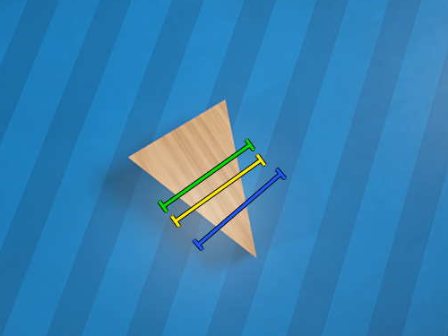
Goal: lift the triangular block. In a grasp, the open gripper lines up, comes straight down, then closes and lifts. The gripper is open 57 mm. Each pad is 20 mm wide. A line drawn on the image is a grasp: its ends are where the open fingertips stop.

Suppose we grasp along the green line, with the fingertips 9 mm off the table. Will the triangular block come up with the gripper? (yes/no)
yes
